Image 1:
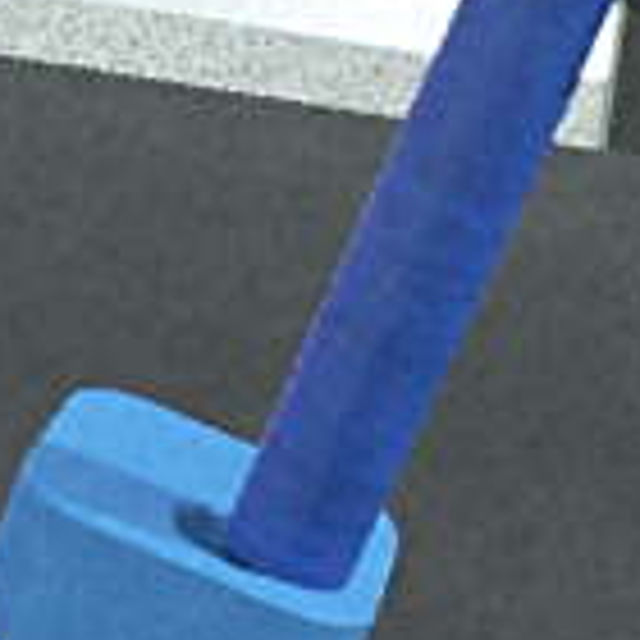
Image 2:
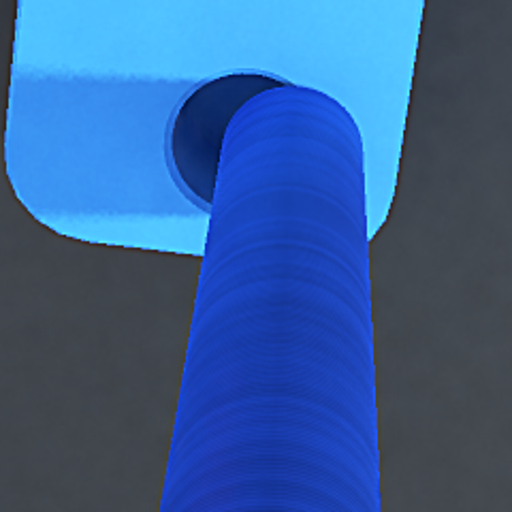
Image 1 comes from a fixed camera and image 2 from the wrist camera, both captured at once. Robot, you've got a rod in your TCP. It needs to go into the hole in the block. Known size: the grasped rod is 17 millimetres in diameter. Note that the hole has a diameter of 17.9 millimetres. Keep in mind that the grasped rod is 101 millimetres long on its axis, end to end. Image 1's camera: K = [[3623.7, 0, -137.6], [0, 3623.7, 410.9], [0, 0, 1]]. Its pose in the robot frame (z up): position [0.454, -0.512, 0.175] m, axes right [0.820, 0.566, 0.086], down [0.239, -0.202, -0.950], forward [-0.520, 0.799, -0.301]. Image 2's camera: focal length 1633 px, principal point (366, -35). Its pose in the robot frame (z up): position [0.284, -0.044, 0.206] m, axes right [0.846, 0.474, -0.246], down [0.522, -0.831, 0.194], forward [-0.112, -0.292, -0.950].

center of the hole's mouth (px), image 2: (245, 146)
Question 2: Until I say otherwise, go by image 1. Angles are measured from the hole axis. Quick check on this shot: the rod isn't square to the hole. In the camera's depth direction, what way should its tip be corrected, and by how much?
Toward the camera, 2°
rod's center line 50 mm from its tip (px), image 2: (280, 361)
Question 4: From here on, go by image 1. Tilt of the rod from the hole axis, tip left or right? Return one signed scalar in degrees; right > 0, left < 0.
0
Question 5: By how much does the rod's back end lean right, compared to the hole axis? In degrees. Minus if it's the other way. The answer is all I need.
0
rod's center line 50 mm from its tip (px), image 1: (445, 202)
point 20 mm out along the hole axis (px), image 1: (302, 400)
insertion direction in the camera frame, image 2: [-0.02, -0.24, 0.97]
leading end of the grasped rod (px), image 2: (292, 152)
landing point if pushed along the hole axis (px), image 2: (292, 151)
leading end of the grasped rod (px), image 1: (285, 556)
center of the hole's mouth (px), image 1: (241, 541)
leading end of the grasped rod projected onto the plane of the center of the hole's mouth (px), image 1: (284, 559)
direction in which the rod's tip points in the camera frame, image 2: [-0.02, -0.27, 0.96]
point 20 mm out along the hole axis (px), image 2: (235, 209)
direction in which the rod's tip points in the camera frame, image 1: [-0.34, 0.86, 0.38]
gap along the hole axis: 0.4 mm
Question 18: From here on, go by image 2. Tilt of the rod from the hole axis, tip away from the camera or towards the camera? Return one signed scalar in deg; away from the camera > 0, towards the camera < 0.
-2
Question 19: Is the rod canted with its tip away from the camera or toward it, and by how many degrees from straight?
Tip toward the camera, 2°
